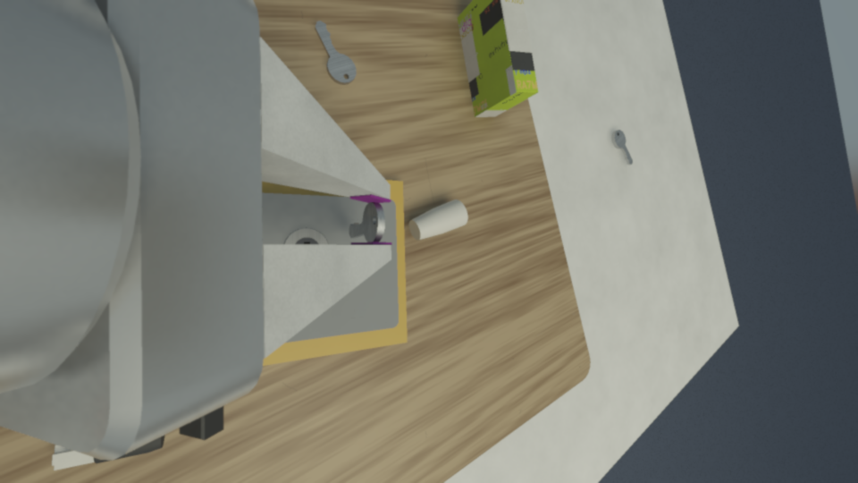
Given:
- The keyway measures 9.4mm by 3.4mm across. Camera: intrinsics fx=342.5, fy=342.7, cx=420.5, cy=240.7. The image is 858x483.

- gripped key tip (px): [351, 231]
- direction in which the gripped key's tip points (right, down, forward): [-0.51, 0.11, 0.85]
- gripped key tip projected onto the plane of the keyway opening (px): [348, 232]
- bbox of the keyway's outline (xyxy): [303, 241, 310, 258]
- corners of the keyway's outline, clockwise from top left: [303, 241], [310, 241], [310, 258], [304, 258]
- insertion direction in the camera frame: [-0.46, 0.04, 0.89]

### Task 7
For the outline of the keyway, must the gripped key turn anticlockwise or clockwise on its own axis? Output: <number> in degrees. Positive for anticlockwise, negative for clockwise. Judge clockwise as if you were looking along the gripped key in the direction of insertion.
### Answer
0

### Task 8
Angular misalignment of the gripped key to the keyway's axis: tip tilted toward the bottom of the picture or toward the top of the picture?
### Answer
down

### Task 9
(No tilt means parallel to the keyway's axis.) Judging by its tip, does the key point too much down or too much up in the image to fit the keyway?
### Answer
down
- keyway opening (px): [307, 250]

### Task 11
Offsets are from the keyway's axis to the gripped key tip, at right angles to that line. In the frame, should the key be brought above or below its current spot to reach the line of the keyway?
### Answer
Below

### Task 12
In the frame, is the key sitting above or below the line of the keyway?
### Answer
Above
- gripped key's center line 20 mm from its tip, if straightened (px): [361, 229]
